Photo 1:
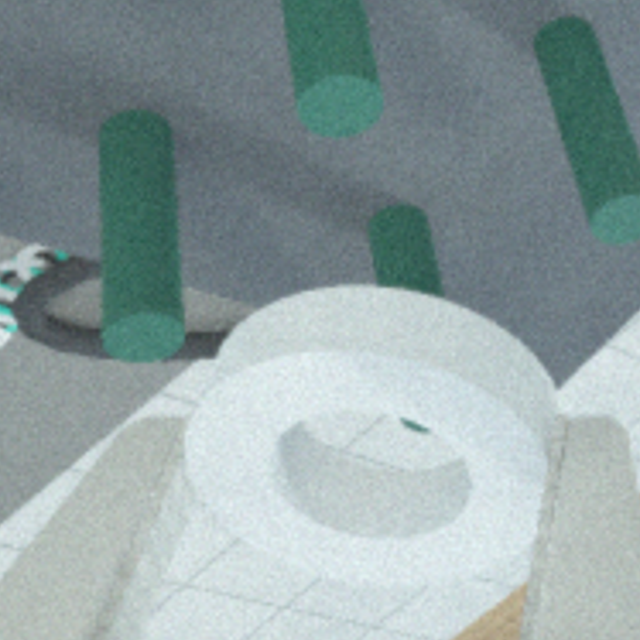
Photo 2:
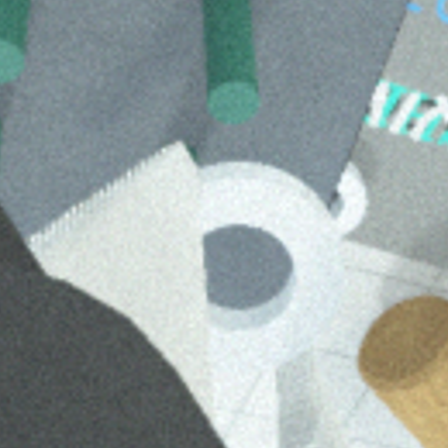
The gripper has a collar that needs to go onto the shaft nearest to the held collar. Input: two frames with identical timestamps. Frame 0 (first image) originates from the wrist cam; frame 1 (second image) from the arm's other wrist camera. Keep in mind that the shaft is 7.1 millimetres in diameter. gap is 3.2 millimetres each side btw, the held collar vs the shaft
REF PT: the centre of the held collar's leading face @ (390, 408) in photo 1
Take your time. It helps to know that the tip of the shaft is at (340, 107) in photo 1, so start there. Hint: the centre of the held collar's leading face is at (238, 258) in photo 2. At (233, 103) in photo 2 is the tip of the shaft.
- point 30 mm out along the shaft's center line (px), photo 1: (390, 388)
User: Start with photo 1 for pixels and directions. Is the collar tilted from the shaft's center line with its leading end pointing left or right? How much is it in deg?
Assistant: right, 19°
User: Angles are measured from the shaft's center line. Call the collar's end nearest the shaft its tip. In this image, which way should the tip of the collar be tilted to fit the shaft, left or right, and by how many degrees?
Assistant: Left, 19 degrees
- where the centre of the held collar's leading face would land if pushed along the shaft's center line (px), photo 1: (339, 115)
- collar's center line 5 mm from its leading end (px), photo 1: (374, 464)
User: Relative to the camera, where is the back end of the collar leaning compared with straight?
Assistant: Toward the camera
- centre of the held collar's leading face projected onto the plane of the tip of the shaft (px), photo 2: (227, 104)
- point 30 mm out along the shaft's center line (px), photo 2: (245, 250)
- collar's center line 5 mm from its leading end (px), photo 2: (238, 274)
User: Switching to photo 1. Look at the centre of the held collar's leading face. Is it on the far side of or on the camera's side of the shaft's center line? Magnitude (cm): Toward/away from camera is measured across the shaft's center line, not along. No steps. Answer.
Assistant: far side, 0.1 cm
